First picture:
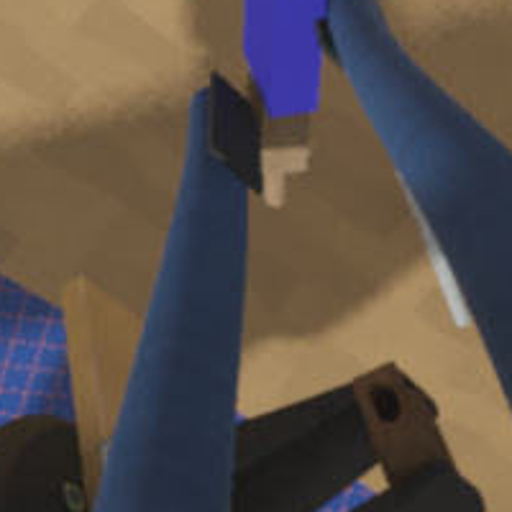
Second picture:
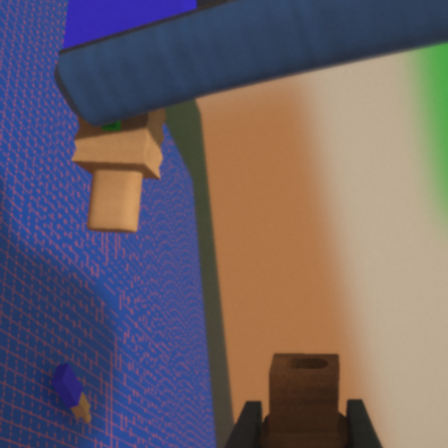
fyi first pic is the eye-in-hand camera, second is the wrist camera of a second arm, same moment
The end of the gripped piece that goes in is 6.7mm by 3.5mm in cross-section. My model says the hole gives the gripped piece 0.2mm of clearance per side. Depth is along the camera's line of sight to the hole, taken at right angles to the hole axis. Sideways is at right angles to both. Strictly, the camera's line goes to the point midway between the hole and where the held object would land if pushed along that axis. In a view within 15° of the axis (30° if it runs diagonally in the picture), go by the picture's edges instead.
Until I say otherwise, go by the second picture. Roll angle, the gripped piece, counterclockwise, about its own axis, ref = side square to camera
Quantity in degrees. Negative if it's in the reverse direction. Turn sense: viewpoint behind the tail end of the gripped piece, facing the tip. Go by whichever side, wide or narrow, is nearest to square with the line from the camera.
-21
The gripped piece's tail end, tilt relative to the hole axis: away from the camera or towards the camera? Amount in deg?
Away, 22 degrees
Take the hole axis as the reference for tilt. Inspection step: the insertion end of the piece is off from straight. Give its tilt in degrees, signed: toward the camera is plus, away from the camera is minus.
22°
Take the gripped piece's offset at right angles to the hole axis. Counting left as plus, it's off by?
27 mm
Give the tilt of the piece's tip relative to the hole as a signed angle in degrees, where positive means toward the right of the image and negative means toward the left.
-5°
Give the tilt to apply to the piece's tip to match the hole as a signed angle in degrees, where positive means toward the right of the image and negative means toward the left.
+5°
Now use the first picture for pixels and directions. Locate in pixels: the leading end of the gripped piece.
[273, 192]
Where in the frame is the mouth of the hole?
[384, 400]
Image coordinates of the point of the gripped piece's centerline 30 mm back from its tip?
[280, 43]
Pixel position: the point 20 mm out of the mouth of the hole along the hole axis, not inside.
[343, 327]
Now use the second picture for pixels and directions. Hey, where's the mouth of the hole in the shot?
[305, 363]
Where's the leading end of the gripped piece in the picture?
[111, 230]
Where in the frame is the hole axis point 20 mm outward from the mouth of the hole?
[307, 237]
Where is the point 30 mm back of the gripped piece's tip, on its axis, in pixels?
[132, 33]
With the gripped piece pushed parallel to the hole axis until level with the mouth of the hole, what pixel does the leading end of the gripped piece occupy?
[120, 369]
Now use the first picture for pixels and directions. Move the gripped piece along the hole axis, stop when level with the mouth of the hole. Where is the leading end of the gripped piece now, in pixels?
[314, 266]
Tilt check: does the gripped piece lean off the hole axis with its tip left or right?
Left
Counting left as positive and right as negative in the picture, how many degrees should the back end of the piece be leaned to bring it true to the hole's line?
23°
